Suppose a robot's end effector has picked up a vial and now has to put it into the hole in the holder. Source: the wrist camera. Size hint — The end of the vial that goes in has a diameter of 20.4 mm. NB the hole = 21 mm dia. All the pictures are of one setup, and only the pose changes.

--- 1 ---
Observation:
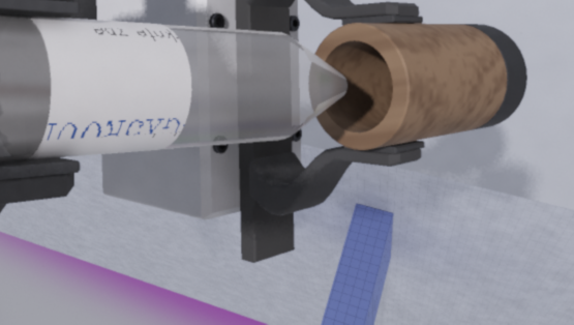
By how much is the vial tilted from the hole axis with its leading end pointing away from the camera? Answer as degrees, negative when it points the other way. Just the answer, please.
0
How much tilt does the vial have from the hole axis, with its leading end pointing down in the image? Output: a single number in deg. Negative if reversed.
3
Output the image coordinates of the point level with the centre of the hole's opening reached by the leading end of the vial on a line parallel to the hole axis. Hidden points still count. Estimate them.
[377, 82]
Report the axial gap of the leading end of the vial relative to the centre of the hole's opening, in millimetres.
13

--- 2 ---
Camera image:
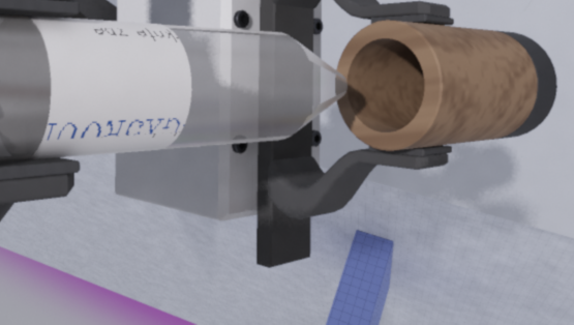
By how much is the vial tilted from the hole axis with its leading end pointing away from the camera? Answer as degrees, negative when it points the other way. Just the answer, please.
0
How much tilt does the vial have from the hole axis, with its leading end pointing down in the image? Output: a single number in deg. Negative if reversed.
0
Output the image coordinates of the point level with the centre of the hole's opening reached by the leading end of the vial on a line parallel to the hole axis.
[383, 85]
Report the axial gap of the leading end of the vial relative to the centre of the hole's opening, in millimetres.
15
